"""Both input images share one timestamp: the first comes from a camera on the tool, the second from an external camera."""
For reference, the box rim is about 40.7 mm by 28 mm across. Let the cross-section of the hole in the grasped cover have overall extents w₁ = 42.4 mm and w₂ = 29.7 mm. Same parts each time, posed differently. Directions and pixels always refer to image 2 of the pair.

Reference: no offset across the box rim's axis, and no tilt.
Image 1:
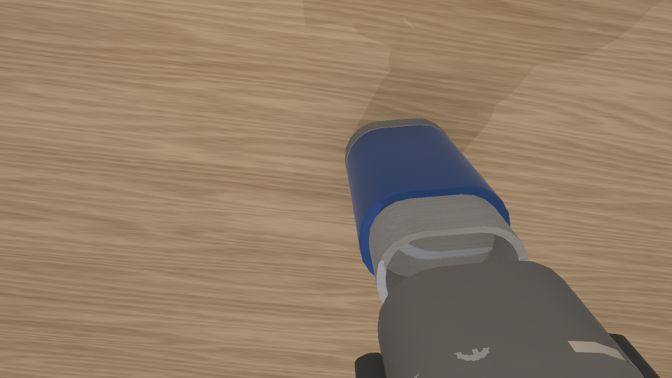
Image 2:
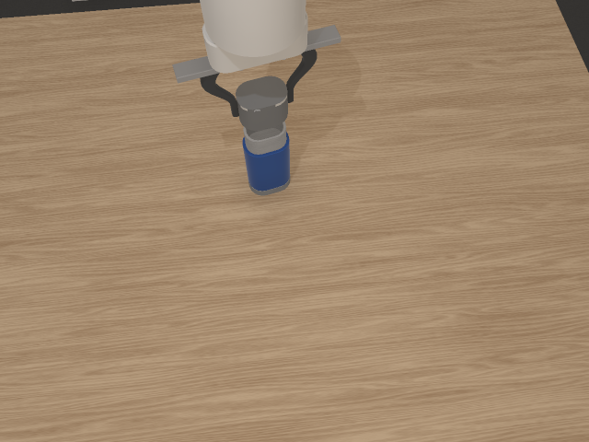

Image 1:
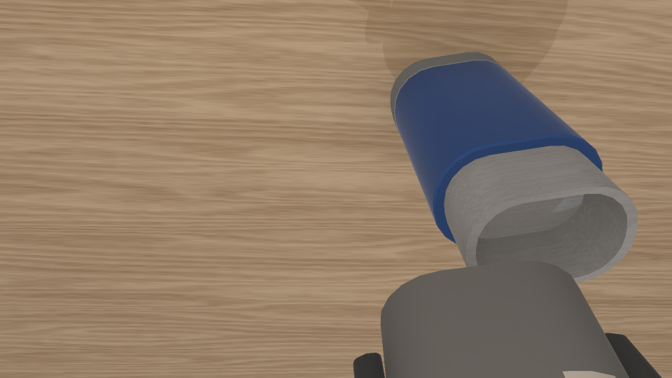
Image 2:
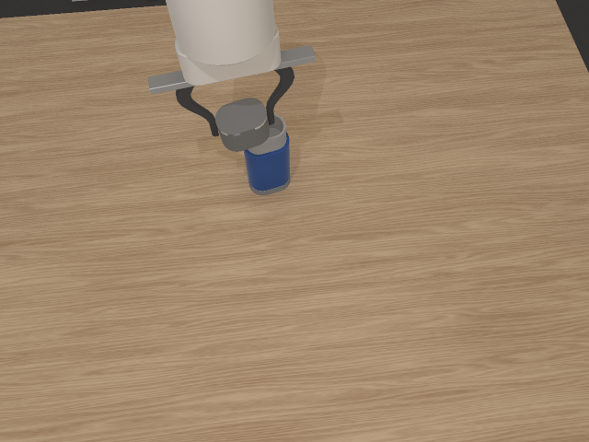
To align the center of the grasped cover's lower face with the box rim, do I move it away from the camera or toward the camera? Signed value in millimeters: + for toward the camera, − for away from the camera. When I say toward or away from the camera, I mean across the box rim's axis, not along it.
-12.8
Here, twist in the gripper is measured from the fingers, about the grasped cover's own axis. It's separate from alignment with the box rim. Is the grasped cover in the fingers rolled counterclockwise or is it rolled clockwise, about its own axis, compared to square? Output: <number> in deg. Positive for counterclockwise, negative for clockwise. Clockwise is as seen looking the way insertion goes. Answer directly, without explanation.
5.7
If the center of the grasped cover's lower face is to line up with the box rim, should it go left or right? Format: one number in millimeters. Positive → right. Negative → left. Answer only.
18.6
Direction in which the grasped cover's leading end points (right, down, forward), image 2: [0.04, 0.36, 0.93]

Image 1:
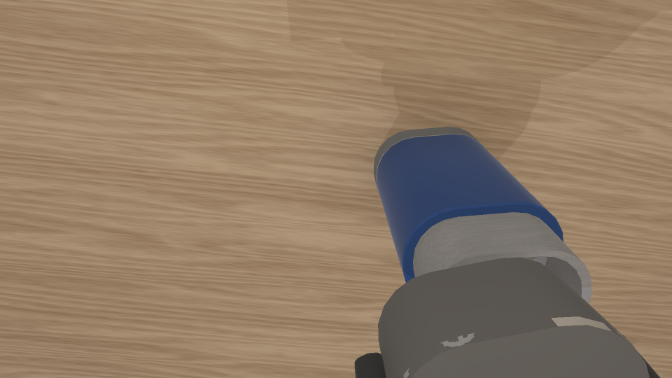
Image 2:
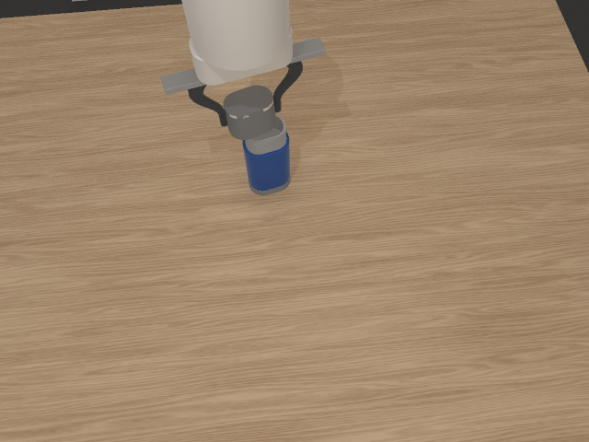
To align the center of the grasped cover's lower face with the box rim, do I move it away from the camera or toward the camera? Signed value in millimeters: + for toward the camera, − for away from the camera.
-1.9
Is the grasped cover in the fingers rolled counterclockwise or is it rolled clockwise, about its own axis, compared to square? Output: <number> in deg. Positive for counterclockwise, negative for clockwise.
7.0
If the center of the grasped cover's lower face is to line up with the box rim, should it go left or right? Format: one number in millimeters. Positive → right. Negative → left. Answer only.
11.4
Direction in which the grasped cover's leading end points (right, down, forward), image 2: [0.05, 0.54, 0.84]

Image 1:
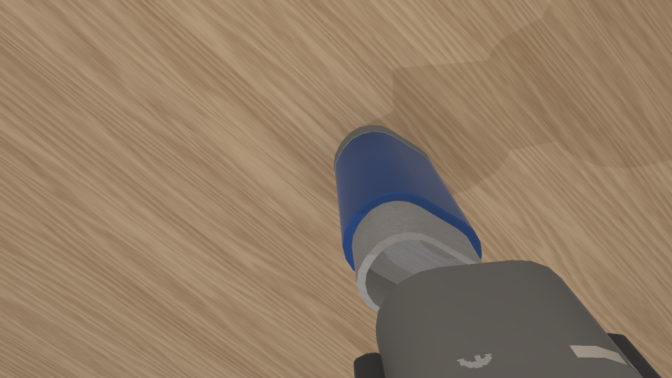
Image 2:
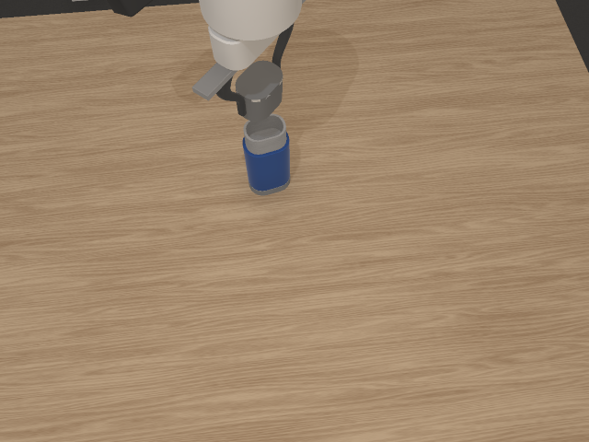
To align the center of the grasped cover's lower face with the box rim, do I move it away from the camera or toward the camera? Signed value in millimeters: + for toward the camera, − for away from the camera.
9.1
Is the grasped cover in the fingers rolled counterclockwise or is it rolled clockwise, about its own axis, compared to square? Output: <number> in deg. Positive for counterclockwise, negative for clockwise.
0.0
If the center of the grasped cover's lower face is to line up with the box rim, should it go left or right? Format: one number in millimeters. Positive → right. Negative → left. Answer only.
2.3
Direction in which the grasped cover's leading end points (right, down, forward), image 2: [-0.04, 0.43, 0.90]

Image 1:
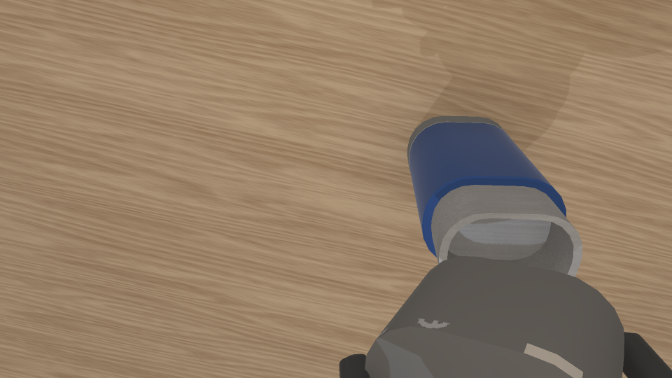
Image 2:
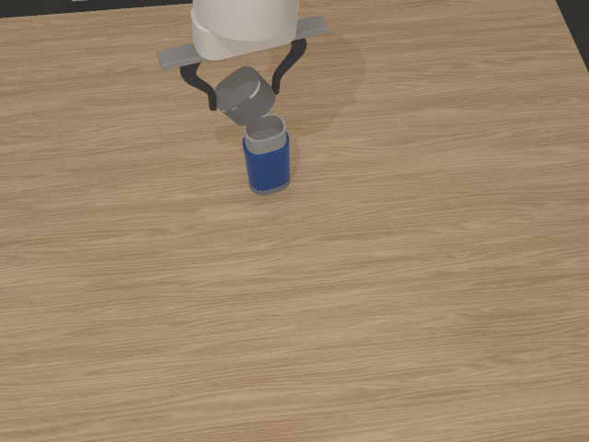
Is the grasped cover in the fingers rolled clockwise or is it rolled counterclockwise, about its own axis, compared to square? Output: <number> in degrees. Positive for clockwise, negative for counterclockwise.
0.8
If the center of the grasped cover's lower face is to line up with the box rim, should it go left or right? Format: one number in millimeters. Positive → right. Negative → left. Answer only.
8.3
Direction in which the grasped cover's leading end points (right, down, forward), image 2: [0.42, 0.26, 0.87]

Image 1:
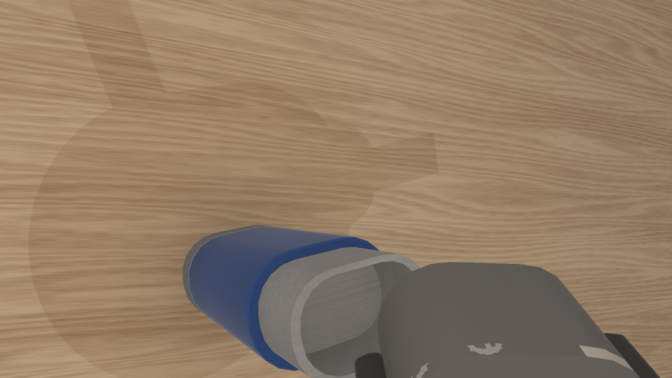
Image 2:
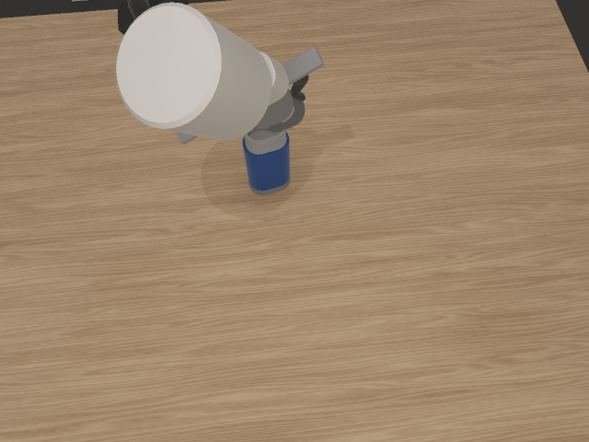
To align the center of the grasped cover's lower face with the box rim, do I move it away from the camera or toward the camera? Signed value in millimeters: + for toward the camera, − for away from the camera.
1.9
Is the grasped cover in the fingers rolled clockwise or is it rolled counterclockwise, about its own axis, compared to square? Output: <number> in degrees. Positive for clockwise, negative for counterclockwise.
7.5
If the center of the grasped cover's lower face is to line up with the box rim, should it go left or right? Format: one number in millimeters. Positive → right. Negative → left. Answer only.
-17.1
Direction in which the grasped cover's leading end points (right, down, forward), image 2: [0.35, -0.05, 0.94]
